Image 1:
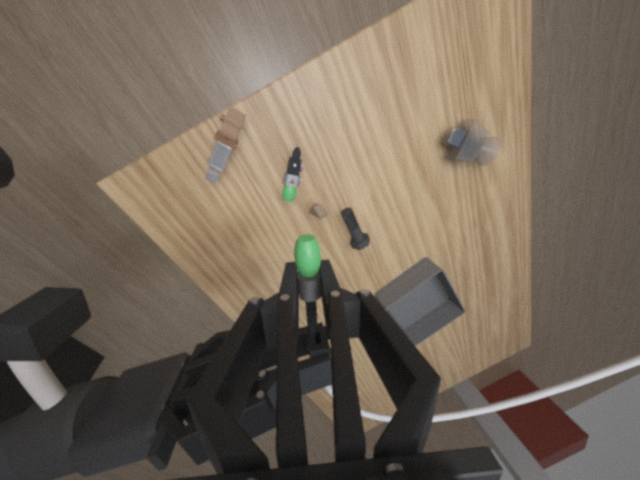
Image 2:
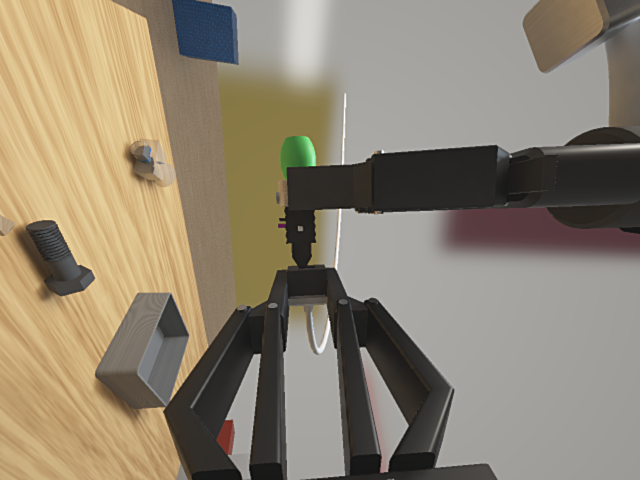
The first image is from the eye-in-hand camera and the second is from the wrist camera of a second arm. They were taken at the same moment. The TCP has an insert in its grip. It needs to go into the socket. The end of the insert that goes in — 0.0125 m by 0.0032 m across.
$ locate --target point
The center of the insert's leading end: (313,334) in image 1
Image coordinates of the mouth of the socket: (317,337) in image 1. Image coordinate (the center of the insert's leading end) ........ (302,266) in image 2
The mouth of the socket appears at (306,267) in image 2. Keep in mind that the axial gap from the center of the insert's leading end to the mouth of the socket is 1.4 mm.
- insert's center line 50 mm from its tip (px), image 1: (308,276)
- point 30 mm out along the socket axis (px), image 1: (316,304)
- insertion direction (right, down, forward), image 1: [0.05, 0.92, 0.38]
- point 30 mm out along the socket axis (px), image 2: (304,221)
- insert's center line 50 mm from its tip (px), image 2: (298,186)
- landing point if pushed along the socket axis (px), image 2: (302,268)
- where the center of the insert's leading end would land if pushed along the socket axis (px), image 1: (313,335)
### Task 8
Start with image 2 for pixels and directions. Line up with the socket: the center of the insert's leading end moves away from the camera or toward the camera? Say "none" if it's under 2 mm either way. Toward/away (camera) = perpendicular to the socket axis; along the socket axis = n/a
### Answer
away
